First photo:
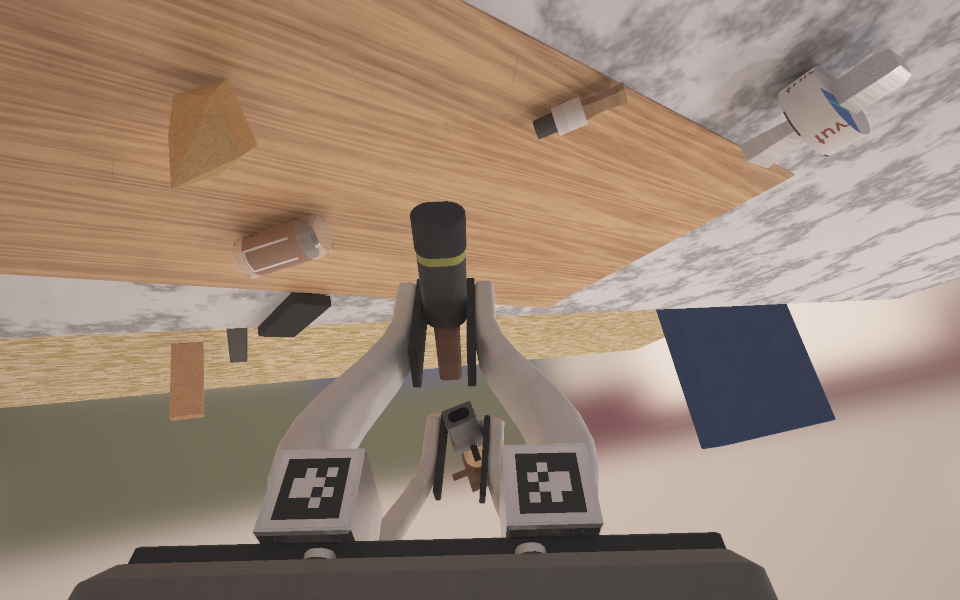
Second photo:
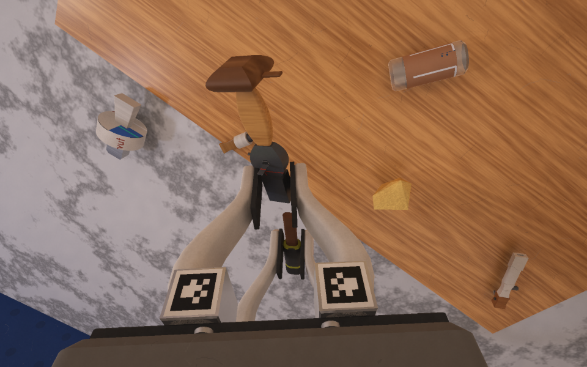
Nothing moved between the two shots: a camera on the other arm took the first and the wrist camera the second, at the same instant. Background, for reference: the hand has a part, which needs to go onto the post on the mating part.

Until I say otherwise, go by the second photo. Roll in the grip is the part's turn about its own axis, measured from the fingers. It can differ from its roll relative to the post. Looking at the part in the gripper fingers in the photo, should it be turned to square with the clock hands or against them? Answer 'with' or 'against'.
against

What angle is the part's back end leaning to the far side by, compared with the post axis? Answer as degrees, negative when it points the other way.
+6.5

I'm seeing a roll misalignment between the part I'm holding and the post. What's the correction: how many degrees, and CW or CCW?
14.3° CCW

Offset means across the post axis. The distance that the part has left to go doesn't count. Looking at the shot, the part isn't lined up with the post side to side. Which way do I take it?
Right

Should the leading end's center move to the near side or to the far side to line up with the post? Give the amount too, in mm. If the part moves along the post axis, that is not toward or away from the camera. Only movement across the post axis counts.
Far side, 3.7 mm

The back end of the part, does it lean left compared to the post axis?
Yes

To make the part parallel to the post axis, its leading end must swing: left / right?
Left

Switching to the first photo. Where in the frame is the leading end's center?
(458, 414)

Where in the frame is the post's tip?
(450, 375)

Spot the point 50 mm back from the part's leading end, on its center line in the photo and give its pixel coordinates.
(479, 454)

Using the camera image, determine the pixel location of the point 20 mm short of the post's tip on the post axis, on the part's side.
(452, 402)

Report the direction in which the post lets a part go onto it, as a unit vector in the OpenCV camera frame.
[0.00, -0.64, -0.77]

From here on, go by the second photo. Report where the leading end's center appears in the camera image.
(282, 196)

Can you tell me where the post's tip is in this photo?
(289, 215)

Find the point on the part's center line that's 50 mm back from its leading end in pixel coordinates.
(255, 116)

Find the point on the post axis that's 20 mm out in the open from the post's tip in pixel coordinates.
(287, 194)

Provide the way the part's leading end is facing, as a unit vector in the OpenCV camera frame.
[0.21, 0.71, 0.67]

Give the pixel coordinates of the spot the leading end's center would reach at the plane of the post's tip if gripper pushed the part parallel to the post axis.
(285, 220)

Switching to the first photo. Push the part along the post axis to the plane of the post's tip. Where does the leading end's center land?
(456, 385)

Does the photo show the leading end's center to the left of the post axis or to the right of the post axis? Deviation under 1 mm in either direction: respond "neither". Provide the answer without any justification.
Right

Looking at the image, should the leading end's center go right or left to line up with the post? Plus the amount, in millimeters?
Left, 1.8 mm
